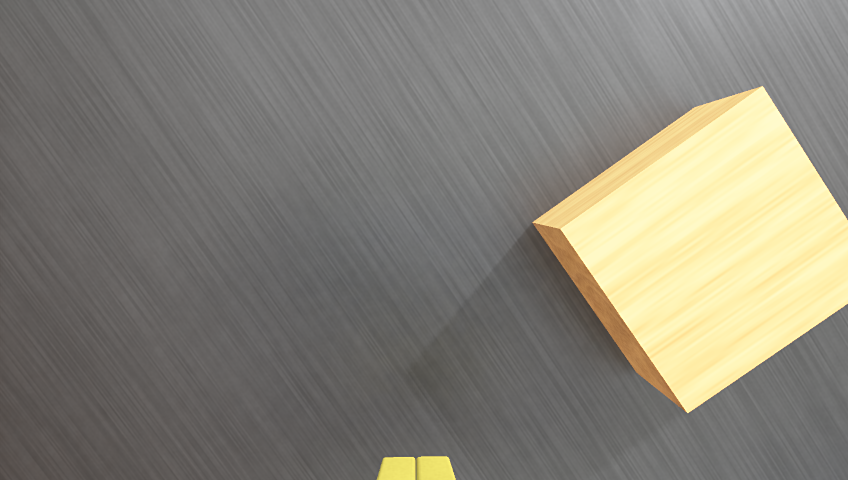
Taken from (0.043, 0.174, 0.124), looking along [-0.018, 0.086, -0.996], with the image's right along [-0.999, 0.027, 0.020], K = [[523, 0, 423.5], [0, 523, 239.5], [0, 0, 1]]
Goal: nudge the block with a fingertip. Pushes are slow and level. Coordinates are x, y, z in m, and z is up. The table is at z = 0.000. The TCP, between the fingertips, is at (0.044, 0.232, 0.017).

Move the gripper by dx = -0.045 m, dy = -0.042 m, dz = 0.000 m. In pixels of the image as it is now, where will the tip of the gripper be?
(625, 268)

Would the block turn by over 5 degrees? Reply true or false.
true
